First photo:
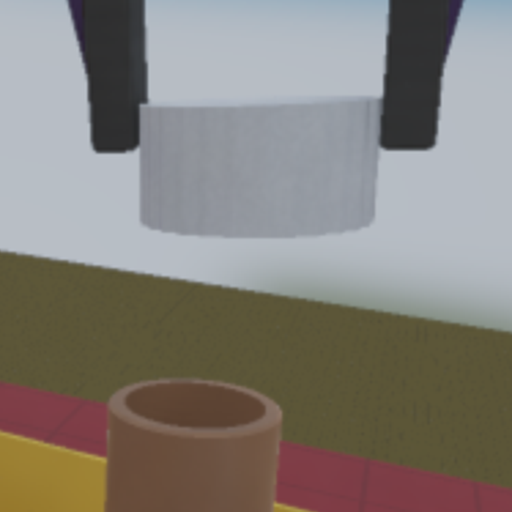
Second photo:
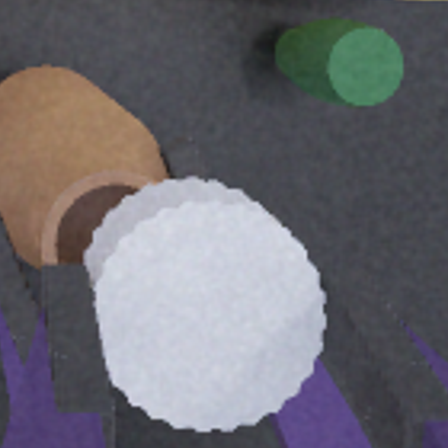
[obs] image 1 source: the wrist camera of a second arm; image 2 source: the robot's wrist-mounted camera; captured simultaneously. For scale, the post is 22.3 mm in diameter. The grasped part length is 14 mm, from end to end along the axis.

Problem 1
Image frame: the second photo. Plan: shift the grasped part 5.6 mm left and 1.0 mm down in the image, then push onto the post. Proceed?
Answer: Not yet. Tilt the grasped part's back end 2° right, pivoting on its leading end. Then make that move, and push it straight on.
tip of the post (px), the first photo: [194, 403]
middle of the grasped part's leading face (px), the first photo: [253, 220]
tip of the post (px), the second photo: [115, 244]
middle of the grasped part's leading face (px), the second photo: [187, 282]
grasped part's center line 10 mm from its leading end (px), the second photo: [201, 305]
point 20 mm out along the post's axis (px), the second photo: [138, 281]
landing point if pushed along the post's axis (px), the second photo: [152, 237]
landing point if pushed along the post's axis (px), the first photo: [238, 406]
